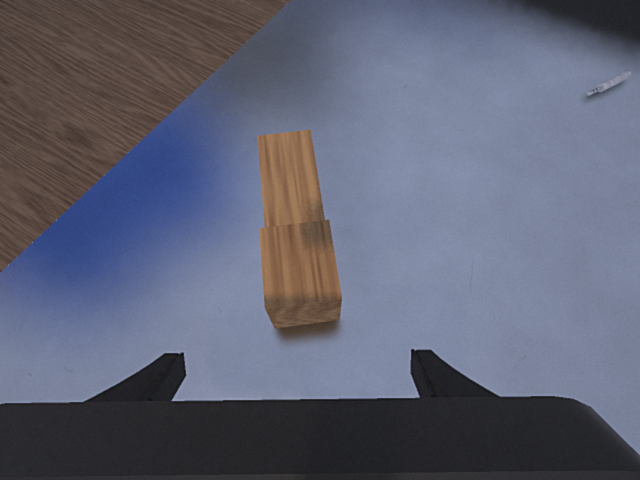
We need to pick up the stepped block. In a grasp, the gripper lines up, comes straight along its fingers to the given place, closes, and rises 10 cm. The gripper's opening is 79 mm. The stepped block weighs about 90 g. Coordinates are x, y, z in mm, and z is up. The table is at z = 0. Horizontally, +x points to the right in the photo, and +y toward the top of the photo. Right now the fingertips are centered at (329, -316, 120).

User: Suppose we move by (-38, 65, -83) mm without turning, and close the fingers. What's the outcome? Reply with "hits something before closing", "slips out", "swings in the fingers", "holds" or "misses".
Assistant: hits something before closing
